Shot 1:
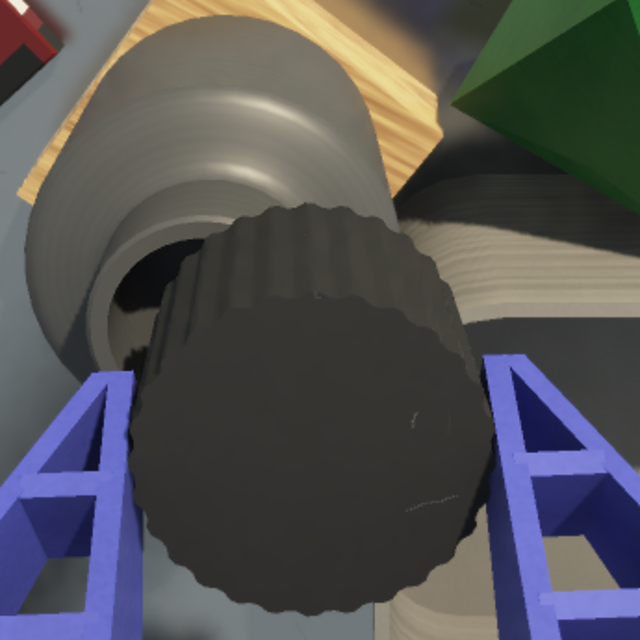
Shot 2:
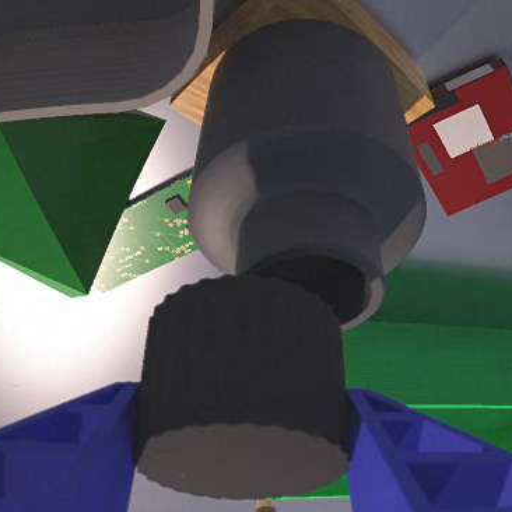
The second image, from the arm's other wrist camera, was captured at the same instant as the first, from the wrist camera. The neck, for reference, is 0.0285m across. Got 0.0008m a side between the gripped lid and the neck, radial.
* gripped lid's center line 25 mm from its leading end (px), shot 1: (312, 462)
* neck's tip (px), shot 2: (309, 296)
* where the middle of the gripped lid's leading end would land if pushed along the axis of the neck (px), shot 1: (306, 318)
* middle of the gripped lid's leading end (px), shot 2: (244, 336)
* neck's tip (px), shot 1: (206, 331)
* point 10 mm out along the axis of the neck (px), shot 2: (311, 341)
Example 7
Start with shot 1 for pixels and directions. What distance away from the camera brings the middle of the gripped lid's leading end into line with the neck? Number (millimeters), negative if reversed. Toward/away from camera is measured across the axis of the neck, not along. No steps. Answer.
+2
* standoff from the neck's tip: 9 mm
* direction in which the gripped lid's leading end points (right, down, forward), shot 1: [-0.02, -0.37, 0.93]
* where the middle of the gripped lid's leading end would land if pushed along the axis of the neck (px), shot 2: (246, 297)
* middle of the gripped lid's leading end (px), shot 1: (307, 349)
